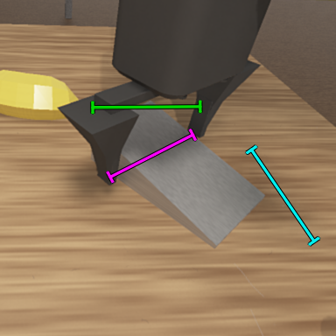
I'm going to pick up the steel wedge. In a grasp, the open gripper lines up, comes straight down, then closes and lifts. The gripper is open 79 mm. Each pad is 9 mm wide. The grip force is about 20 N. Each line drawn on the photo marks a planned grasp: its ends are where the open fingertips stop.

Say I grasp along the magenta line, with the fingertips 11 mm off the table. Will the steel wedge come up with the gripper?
Yes.
